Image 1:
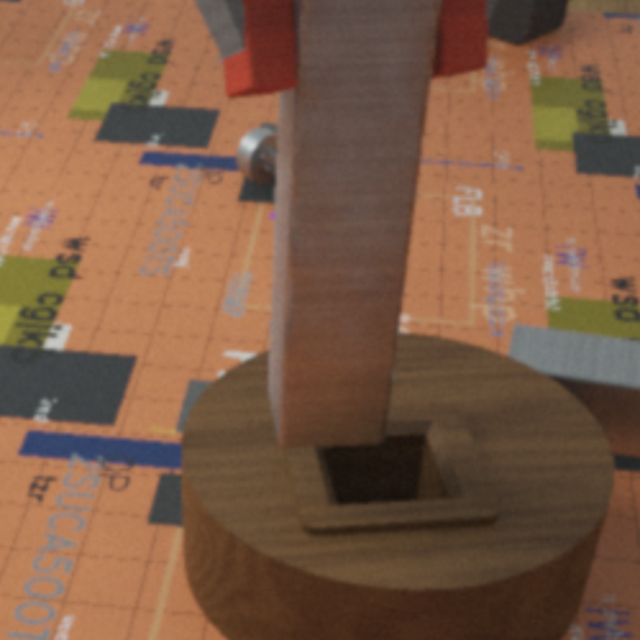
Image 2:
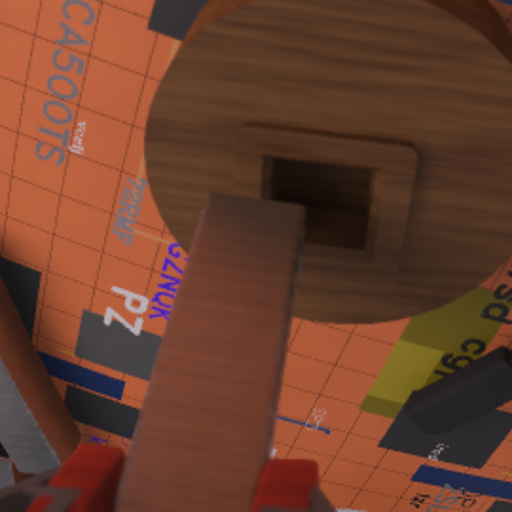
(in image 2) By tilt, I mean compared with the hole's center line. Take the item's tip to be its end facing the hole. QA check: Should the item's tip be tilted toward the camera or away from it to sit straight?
The tip should be tilted 3° away from the camera.
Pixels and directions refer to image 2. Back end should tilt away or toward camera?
toward
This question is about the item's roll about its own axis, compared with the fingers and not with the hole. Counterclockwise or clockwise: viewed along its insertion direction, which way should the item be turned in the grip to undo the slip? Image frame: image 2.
It should be turned counterclockwise in the grip.
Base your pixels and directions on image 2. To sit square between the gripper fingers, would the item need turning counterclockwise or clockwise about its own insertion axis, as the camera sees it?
Counterclockwise
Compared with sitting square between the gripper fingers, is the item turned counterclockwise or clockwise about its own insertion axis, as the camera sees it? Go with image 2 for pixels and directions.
Clockwise
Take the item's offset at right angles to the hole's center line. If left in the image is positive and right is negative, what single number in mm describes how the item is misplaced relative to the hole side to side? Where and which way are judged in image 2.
+12.4 mm
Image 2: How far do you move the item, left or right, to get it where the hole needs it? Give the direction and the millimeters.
12.4 mm right
